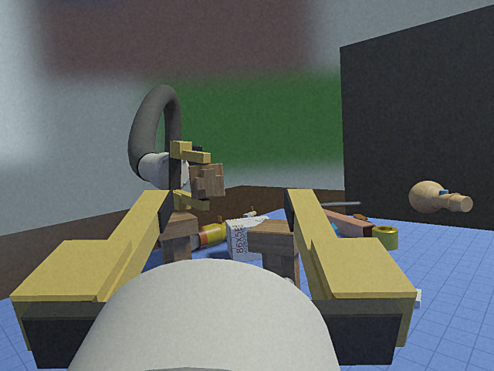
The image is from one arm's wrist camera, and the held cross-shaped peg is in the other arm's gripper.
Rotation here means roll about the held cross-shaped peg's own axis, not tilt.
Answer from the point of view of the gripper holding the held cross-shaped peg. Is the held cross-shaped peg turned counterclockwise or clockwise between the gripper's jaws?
clockwise
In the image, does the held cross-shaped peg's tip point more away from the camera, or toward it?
toward
